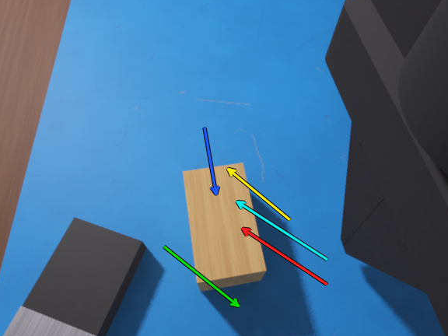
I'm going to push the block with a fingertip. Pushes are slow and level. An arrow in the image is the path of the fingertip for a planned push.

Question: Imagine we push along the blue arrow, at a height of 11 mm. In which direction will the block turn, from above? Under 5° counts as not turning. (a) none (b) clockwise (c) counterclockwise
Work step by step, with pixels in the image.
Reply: The push goes from (204, 128) to (216, 193).
In the image, it goes mostly down.
The center of mass is at (221, 226).
The push's line passes through the center of mass.
Pushing down, through the center of mass, slides it with almost no turn.
Answer: a
